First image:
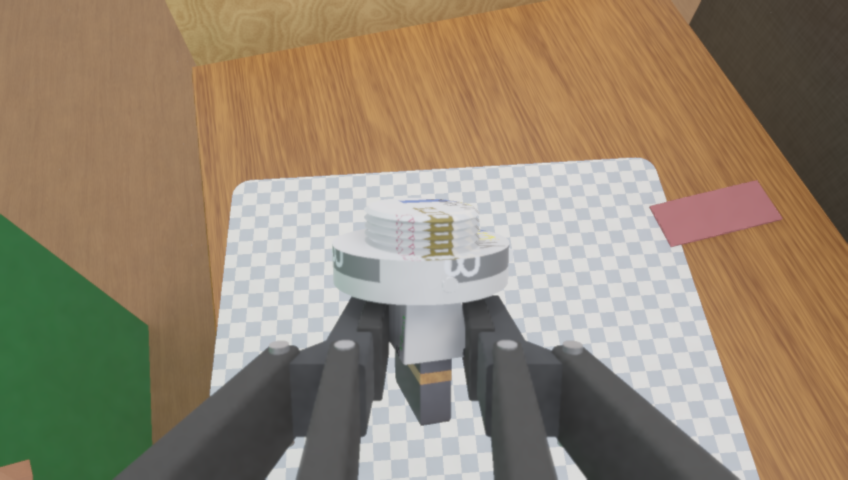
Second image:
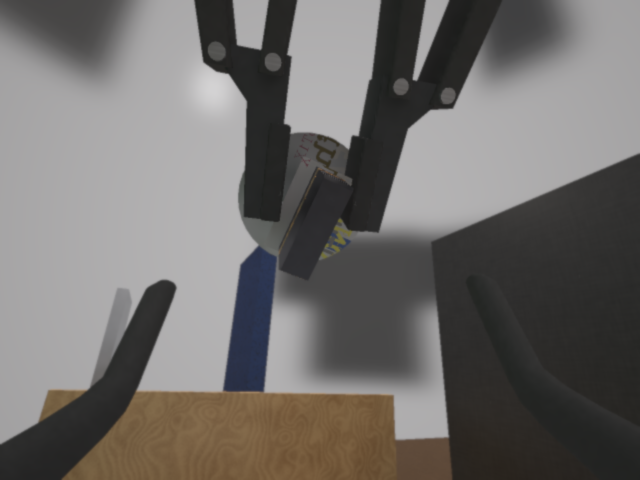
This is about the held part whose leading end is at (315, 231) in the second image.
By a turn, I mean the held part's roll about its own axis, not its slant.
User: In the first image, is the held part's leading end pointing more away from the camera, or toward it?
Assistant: Away
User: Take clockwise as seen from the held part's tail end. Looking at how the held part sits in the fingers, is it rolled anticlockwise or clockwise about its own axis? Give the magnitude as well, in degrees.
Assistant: 17 deg anticlockwise
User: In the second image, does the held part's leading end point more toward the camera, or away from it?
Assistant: Toward
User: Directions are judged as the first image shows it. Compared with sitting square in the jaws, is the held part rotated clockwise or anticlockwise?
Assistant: Anticlockwise
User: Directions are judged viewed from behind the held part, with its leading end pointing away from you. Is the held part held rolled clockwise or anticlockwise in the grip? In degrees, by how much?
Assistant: 17 deg anticlockwise
